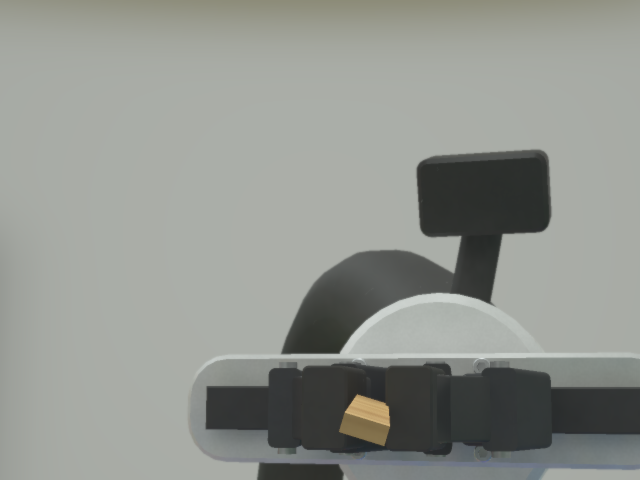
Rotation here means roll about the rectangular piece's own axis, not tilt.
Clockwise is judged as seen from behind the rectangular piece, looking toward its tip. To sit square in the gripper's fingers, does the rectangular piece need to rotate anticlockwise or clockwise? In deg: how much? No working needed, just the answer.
clockwise, 17.1 deg
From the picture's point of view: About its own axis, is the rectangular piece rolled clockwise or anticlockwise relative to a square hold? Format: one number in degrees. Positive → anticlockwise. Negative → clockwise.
-17.1
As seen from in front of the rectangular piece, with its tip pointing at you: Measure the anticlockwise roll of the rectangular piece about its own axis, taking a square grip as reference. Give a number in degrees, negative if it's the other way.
-17.1
